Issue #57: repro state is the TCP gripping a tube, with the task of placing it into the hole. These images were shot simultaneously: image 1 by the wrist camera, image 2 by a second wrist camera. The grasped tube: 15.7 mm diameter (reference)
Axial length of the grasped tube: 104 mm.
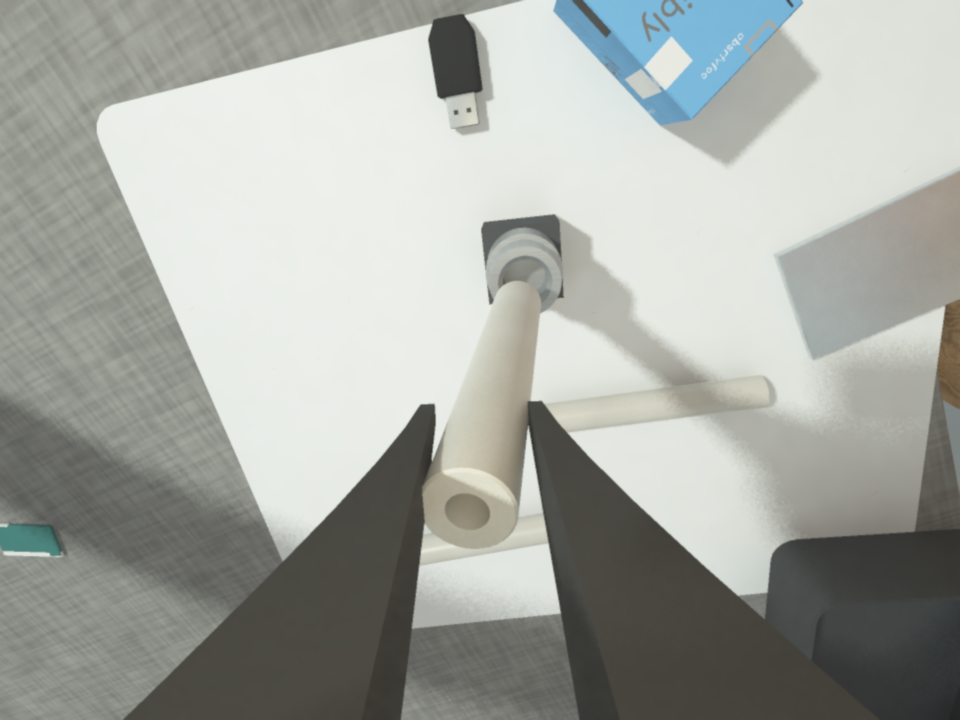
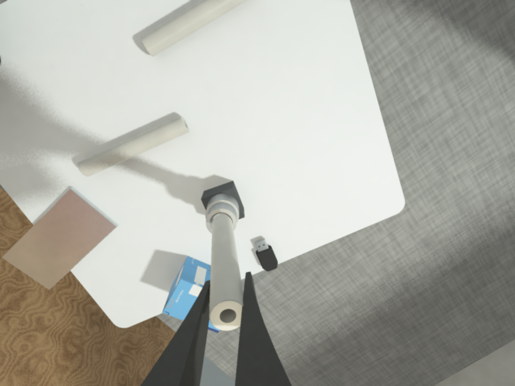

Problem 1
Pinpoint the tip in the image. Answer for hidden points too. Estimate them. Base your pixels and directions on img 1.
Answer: (517, 303)
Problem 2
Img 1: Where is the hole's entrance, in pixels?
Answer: (525, 282)
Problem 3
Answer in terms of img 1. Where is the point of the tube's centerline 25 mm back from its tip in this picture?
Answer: (511, 329)
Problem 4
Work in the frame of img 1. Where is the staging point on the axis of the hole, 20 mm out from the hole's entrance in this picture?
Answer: (526, 297)
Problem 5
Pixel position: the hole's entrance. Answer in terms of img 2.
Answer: (221, 222)
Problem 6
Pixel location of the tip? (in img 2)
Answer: (222, 224)
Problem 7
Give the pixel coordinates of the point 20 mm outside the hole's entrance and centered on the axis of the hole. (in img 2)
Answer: (219, 234)
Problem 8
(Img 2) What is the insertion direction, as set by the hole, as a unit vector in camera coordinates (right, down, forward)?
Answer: [-0.07, -0.32, 0.94]
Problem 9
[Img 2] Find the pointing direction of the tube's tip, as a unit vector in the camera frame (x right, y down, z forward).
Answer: [-0.14, -0.27, 0.95]
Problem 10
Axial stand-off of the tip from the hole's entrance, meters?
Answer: 0.0125 m
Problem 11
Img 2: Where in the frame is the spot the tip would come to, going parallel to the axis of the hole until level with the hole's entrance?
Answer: (223, 217)
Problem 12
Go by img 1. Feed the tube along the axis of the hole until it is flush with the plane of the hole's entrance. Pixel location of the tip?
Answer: (517, 294)
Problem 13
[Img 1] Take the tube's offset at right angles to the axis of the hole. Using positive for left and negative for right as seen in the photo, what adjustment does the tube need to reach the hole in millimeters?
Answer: -2.7 mm
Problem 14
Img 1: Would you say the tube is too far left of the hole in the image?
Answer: Yes
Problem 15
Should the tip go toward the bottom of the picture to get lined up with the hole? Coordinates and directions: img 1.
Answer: No
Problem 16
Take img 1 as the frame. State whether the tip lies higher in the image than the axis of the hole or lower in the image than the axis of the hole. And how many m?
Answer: Lower, 0.0042 m
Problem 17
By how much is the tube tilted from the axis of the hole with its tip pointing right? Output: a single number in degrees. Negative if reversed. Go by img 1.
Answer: 4.9
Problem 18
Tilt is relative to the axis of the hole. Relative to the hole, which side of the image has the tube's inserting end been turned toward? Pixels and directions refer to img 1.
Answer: Right
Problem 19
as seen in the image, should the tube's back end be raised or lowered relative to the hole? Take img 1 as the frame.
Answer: it should be raised.
